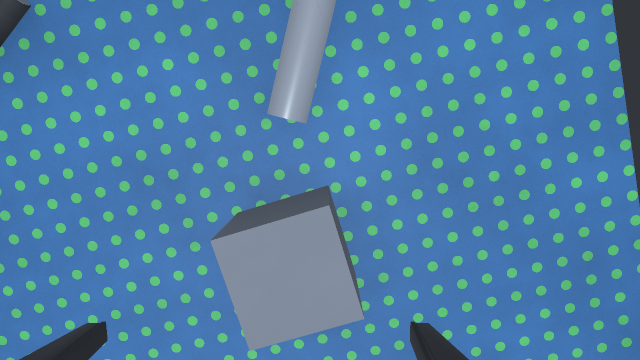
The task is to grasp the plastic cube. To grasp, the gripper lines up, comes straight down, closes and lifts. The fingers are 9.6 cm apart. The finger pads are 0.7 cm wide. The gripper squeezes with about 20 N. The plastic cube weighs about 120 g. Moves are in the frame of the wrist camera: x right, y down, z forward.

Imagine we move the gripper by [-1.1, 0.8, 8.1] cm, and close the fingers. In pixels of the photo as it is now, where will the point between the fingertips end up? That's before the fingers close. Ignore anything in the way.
[261, 286]

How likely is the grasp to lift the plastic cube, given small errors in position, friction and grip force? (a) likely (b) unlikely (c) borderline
c
